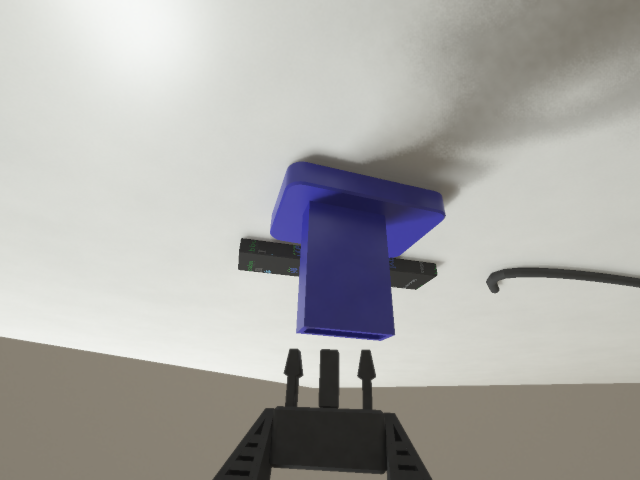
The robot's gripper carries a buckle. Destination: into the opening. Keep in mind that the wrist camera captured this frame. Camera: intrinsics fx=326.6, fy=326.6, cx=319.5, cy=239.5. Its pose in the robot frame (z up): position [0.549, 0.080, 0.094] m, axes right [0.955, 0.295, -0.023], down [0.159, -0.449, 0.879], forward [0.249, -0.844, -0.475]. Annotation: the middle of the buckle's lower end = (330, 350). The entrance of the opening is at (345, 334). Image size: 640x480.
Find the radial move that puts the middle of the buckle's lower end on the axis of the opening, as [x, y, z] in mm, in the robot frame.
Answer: [8.6, -7.3, 0.0]
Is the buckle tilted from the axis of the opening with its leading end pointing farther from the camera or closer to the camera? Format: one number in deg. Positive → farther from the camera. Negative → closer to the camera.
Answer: 0
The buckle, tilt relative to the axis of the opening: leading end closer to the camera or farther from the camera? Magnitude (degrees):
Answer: 0 degrees
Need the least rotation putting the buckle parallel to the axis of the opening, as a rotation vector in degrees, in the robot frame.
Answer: [0, 1, 0]
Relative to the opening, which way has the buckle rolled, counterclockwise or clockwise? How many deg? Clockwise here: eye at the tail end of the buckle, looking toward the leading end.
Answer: 24 degrees counterclockwise
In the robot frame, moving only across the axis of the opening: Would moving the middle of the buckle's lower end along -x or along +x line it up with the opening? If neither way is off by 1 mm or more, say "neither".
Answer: +x
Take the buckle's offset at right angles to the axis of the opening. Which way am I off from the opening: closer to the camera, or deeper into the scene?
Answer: Closer to the camera.
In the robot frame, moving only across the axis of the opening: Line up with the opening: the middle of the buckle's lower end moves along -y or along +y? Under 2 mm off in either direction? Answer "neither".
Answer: -y
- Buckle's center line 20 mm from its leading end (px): (328, 416)
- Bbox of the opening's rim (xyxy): [302, 328, 387, 339]
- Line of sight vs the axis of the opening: 78 degrees
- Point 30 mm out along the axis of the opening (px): (346, 424)
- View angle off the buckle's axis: 80 degrees
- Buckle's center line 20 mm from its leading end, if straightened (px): (329, 416)
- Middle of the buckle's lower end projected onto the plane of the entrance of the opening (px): (330, 327)
